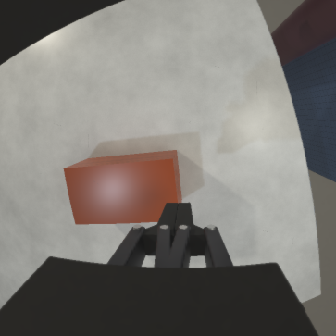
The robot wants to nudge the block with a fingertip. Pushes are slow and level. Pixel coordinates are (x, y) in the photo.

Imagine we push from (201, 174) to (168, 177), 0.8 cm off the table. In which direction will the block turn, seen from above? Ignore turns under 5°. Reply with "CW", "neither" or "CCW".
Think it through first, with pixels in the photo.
In the photo, it goes mostly left.
The center of mass is at (126, 186). Projected to the push's height, it's at (131, 180).
The push's line passes through the center of mass.
Pushing left, through the center of mass, slides it with almost no turn.
Answer: neither
